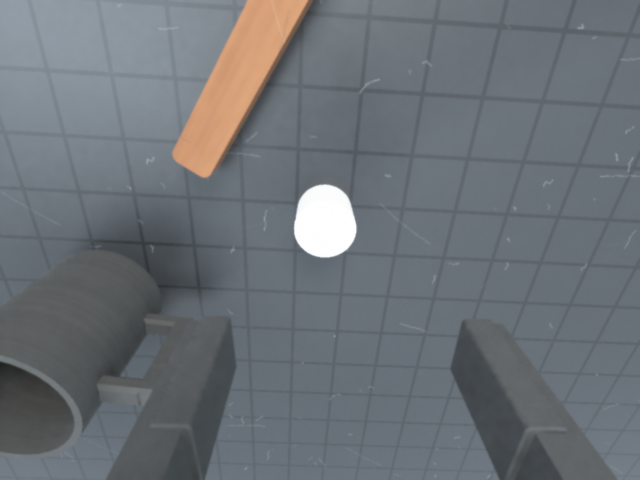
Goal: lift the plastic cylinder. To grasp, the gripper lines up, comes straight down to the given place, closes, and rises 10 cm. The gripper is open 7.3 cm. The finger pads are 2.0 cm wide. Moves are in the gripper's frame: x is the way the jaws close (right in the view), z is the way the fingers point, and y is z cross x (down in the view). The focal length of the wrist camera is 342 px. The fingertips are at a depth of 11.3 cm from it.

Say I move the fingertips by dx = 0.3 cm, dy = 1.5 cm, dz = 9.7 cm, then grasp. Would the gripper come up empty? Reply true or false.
true

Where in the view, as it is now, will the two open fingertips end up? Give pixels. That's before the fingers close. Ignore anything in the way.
(276, 247) and (397, 249)

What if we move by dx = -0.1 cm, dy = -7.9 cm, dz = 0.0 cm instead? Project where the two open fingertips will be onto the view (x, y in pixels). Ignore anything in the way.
(197, 77) and (515, 83)
